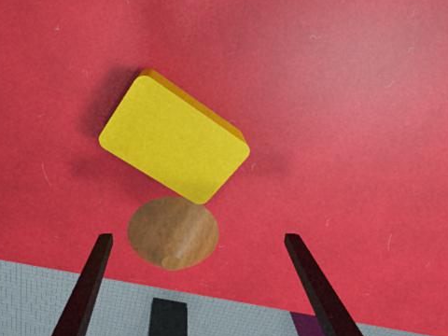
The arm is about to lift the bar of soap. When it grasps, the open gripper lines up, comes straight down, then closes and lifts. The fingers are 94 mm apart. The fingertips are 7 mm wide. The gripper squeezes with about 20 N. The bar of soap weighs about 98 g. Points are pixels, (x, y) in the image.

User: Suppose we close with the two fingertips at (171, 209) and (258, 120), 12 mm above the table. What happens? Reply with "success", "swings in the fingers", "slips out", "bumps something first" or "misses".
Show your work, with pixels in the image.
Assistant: Way in: clear.
The fingers overlap it by 13 mm from their tips.
Width at the pads: 55 mm
Once gripped, the pads press on it head-on.
Weight: about 98 g
Center of mass: (174, 138), 35 mm horizontally from the middle of where it's gripped
The pads can hold that.
Answer: success
